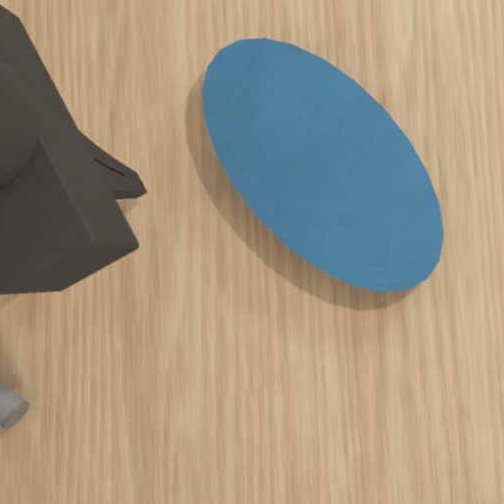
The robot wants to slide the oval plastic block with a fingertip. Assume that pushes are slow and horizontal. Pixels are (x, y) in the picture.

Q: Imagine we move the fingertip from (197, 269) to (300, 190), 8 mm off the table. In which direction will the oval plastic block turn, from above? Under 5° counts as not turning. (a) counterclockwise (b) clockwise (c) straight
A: c
